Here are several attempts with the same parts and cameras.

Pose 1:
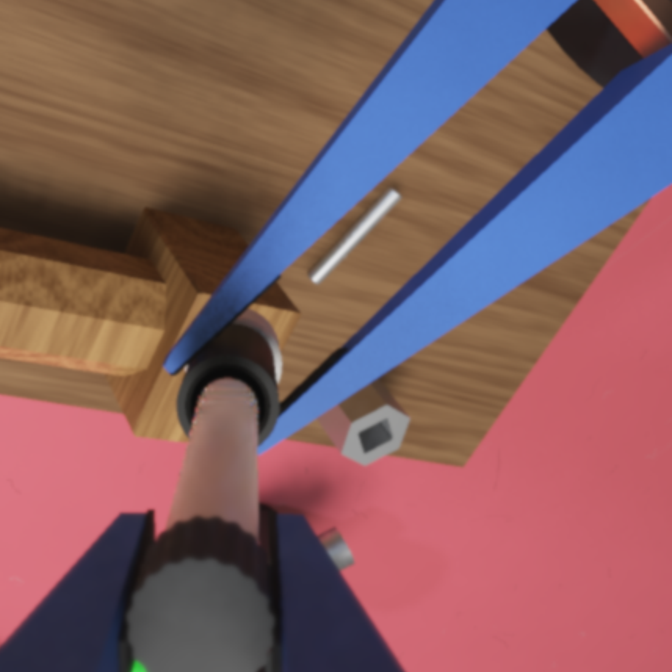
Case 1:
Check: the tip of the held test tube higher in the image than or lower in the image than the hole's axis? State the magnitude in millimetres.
0.0 mm
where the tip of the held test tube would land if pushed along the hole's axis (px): [227, 406]
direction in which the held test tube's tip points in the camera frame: [0.07, -0.17, 0.98]

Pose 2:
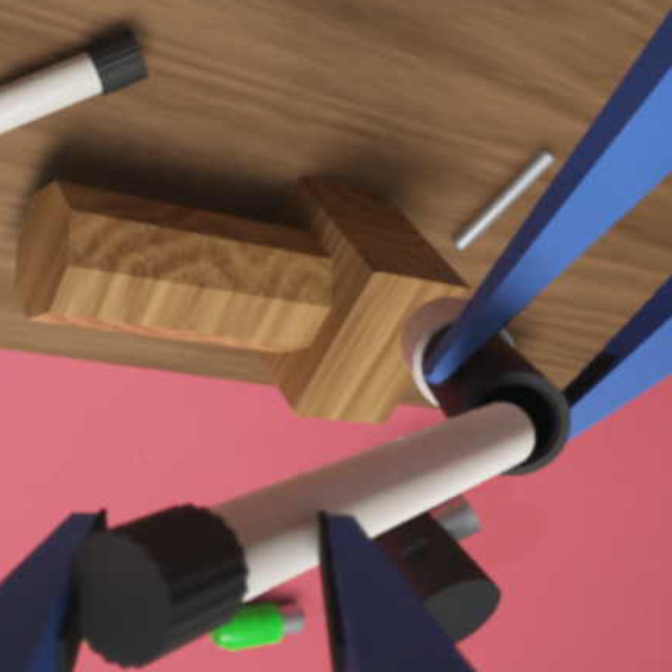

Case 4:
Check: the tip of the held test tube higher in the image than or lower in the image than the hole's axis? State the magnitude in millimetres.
0.0 mm
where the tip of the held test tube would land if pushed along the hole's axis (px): [497, 424]
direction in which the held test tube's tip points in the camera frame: [0.61, -0.11, 0.79]

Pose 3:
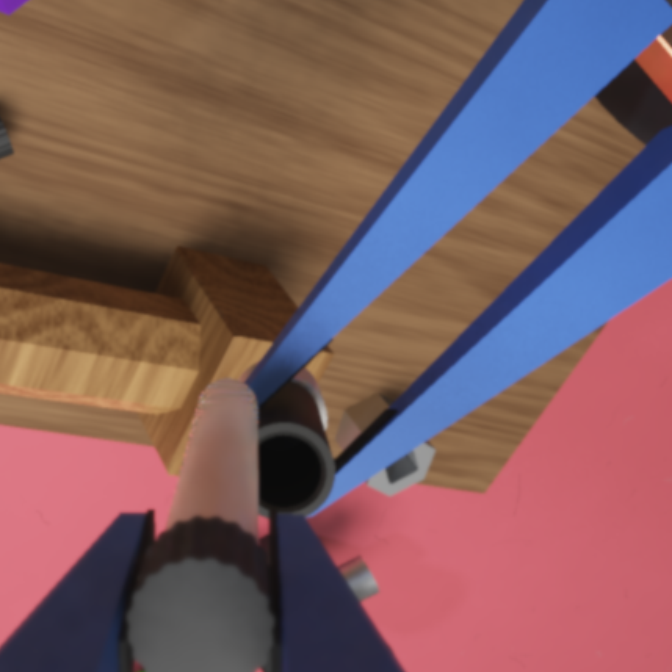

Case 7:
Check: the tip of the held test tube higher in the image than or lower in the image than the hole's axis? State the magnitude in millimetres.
higher, 12.8 mm
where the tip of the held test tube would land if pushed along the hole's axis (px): [227, 404]
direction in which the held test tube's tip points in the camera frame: [0.07, -0.17, 0.98]

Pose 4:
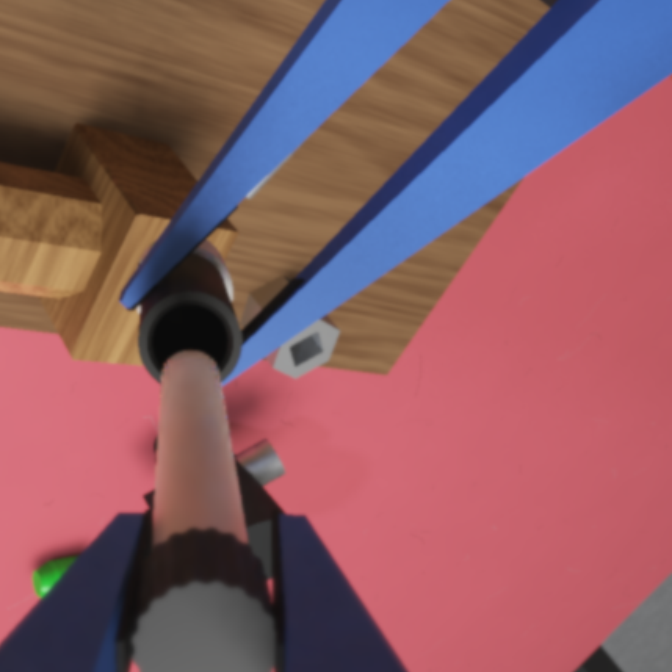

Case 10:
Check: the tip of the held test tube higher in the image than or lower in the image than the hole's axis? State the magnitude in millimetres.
lower, 6.5 mm
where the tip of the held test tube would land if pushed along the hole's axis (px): [190, 377]
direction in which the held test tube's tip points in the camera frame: [0.00, -0.24, 0.97]

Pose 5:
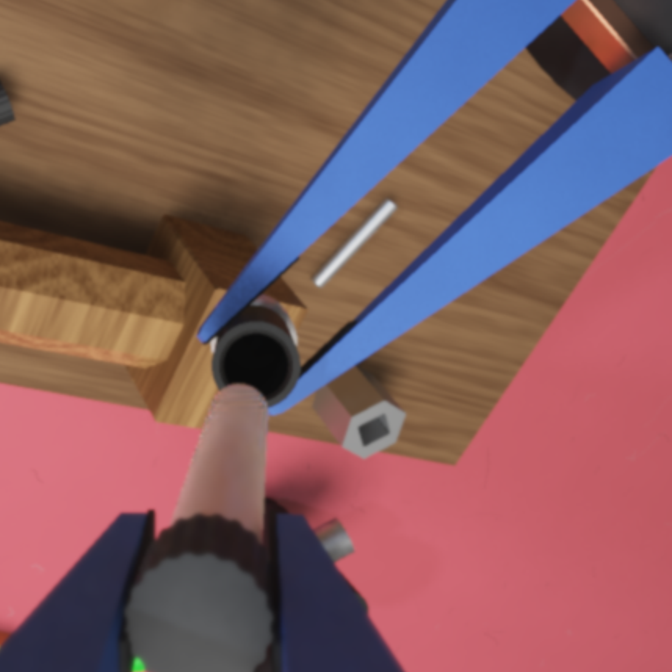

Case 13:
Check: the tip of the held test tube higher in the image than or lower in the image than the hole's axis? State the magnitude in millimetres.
lower, 4.2 mm
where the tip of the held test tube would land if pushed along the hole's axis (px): [239, 385]
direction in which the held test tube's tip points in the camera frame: [0.10, -0.15, 0.98]

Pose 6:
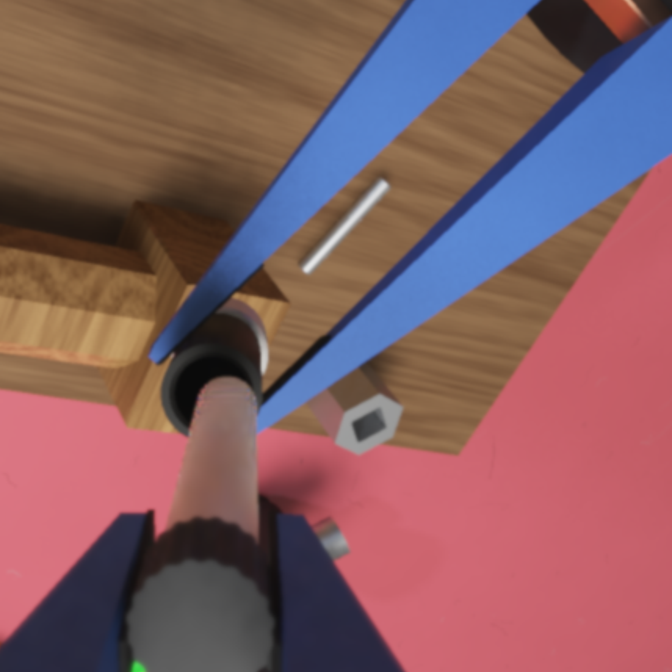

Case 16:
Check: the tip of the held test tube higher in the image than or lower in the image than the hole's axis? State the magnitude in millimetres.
lower, 1.5 mm
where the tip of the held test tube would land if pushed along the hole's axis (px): [227, 402]
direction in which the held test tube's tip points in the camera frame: [0.07, -0.17, 0.98]

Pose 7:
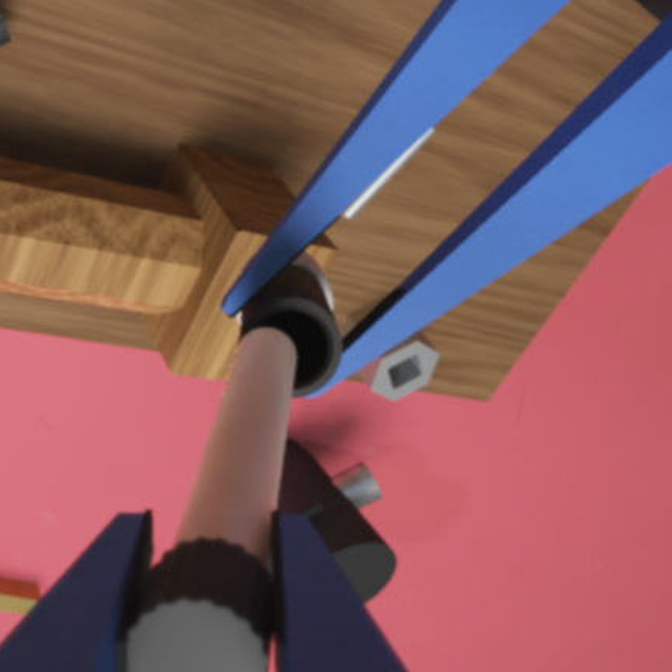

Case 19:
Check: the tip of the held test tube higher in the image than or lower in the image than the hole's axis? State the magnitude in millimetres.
lower, 0.6 mm
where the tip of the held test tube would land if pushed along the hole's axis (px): [266, 351]
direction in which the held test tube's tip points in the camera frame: [0.15, -0.29, 0.94]

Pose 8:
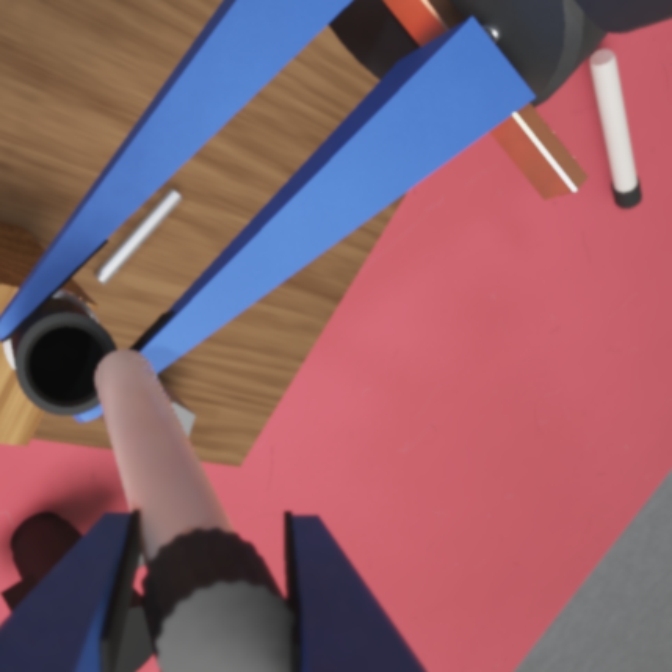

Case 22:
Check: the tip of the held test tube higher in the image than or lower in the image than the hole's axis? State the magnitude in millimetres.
lower, 2.2 mm
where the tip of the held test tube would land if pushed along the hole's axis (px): [123, 375]
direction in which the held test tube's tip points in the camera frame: [-0.14, -0.24, 0.96]
